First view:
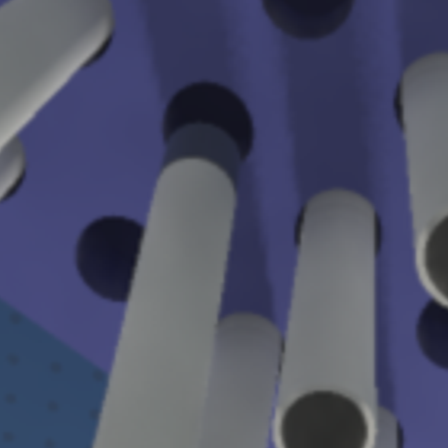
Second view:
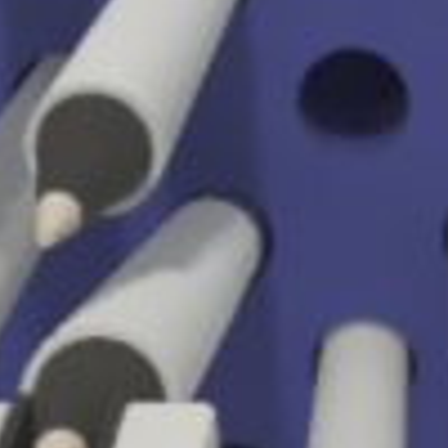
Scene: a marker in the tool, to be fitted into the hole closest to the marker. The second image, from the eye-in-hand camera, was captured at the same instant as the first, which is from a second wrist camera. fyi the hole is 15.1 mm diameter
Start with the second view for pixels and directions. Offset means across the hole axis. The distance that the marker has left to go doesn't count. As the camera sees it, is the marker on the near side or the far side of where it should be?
the near side
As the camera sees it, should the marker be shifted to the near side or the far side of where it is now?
the far side
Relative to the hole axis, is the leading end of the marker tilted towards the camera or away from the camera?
away
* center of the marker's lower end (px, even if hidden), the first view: (203, 157)
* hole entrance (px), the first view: (208, 130)
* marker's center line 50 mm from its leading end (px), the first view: (170, 323)
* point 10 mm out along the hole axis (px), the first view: (201, 144)
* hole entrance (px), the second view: (219, 242)
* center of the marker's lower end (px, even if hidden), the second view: (219, 235)
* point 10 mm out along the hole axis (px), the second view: (211, 267)
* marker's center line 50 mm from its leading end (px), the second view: (180, 290)
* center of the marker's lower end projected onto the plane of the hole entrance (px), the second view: (223, 222)
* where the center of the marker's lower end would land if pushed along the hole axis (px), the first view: (206, 149)
